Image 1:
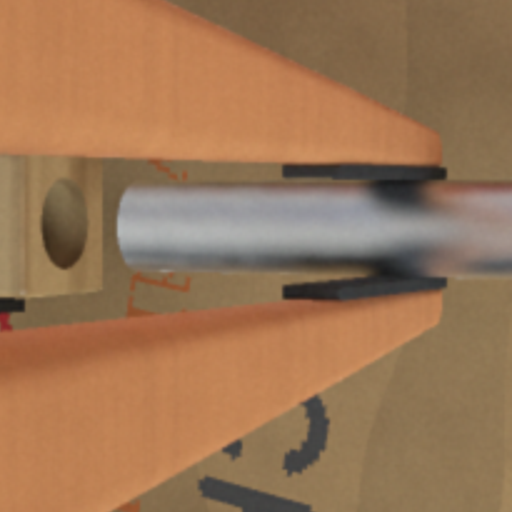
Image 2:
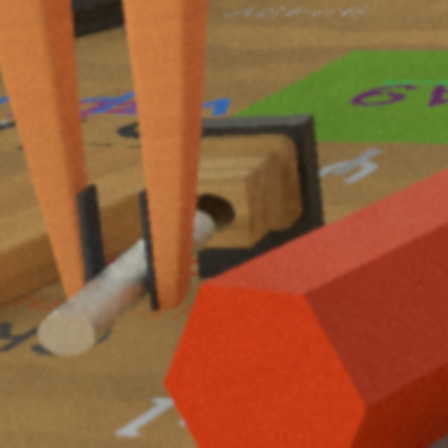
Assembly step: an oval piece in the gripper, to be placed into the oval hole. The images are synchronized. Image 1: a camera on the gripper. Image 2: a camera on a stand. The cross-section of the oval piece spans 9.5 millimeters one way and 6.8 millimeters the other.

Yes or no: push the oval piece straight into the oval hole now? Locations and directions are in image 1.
Yes. It's lined up and straight, so slide it straight in.

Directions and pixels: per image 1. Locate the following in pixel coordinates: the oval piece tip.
(138, 226)

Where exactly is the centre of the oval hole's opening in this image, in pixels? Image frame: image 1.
(65, 223)

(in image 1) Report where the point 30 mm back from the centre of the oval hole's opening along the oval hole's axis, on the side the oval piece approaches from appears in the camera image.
(304, 225)

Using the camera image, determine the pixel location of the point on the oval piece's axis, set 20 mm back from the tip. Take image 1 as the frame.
(301, 227)

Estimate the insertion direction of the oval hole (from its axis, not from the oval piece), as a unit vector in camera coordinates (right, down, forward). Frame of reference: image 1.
[-0.93, 0.00, 0.36]

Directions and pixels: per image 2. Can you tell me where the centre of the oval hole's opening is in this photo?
(208, 213)

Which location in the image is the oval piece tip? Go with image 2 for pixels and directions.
(189, 228)

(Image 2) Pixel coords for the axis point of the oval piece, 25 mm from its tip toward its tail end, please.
(140, 271)

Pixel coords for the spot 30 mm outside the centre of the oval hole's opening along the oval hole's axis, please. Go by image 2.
(150, 262)

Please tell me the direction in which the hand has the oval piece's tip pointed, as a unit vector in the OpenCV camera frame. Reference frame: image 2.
[0.24, -0.14, 0.96]

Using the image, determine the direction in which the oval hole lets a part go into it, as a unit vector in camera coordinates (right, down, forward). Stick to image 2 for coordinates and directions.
[0.24, -0.14, 0.96]

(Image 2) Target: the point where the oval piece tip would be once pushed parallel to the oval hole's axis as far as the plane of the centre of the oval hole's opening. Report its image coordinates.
(207, 213)

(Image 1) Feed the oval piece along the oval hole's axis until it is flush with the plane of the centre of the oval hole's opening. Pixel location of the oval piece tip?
(65, 225)
